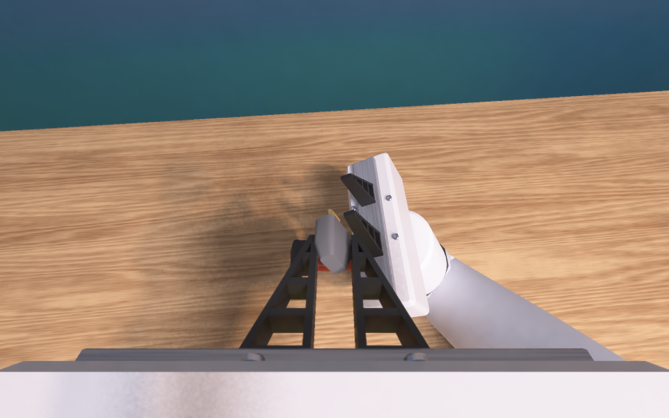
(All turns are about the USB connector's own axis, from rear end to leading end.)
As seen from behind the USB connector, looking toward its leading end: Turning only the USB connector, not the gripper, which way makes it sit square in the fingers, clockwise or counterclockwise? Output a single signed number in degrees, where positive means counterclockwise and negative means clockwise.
-30
